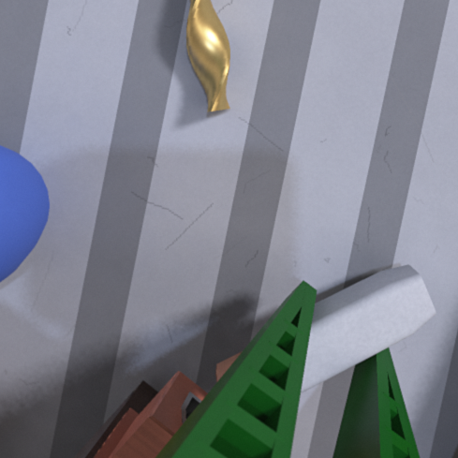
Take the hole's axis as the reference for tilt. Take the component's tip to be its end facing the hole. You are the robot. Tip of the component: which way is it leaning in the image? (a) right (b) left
b
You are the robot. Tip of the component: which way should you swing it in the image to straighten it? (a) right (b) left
a
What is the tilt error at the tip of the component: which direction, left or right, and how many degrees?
Left, 23°
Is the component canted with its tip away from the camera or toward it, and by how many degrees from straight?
Tip toward the camera, 16°
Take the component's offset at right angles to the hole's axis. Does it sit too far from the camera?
Yes.
